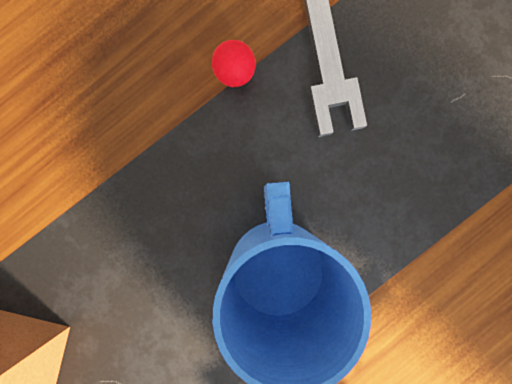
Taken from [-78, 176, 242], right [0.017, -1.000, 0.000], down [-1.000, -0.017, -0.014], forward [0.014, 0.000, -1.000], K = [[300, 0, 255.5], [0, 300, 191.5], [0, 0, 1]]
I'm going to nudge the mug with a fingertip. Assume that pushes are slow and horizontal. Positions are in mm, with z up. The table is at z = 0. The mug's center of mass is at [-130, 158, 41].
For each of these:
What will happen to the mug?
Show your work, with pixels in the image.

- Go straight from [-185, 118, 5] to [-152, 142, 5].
Center of mass: [281, 275]
Path: [327, 333] to [298, 291]
Looking along the push, its line passes 1 mm right of the center of mass.
That leaves almost no lever to turn it.
Answer: It slides along with almost no turn.
